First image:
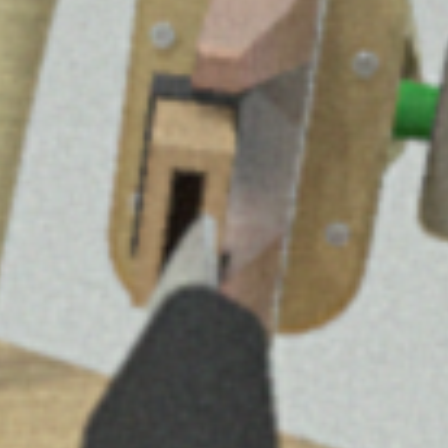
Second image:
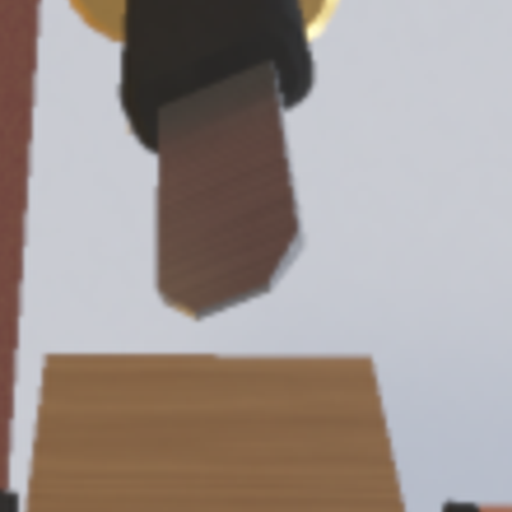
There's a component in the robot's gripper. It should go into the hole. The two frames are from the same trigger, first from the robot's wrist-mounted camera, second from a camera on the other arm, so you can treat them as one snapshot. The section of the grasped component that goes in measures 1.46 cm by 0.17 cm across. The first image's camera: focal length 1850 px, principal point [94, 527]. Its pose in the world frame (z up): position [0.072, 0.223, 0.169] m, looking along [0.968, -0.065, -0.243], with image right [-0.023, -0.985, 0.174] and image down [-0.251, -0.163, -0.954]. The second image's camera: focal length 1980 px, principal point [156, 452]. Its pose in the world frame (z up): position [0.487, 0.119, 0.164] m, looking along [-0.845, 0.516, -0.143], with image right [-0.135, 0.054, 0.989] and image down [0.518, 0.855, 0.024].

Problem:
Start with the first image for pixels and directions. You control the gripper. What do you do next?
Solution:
Roll the component 24 degrees counterclockwise, as seen from its back end. Shift the component 2.8 mm down in the image. Then slide it straight in.
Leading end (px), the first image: [181, 249]
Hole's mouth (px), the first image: [182, 230]
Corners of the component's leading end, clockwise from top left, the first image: [193, 225], [198, 228], [170, 273], [164, 270]
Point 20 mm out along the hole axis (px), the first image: [180, 262]
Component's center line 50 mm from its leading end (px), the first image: [176, 352]
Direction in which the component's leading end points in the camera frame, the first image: [0.06, -0.37, 0.93]
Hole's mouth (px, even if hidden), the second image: [206, 424]
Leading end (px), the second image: [233, 301]
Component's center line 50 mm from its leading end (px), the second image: [219, 124]
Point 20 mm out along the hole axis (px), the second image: [202, 321]
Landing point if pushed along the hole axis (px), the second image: [242, 426]
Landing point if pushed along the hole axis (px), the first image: [183, 211]
